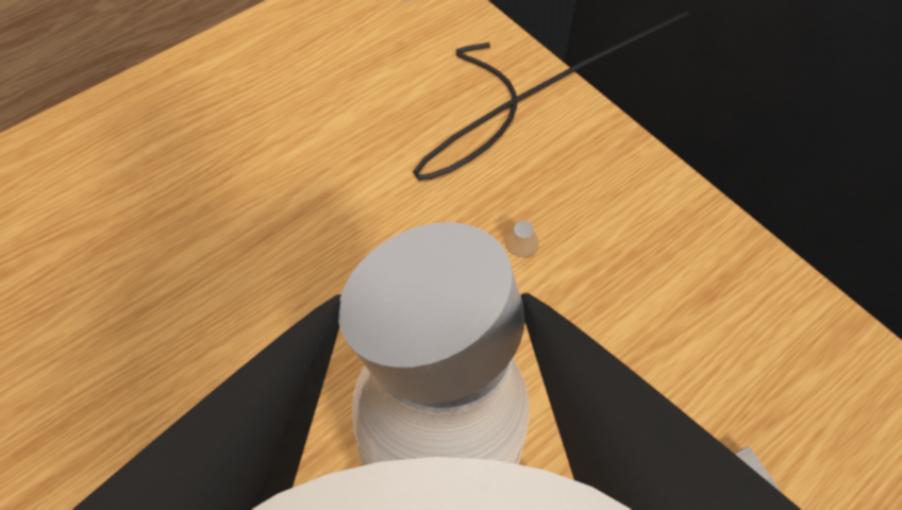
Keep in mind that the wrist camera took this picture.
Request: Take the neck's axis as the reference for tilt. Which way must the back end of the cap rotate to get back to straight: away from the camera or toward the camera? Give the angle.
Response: Away from the camera, 2°
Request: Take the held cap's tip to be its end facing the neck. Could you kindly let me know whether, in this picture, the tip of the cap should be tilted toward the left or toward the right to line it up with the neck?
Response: The tip should be tilted toward the left.
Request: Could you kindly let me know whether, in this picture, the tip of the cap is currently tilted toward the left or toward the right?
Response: The tip is tilted toward the right.
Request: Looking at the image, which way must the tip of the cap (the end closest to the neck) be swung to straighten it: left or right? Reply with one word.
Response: left
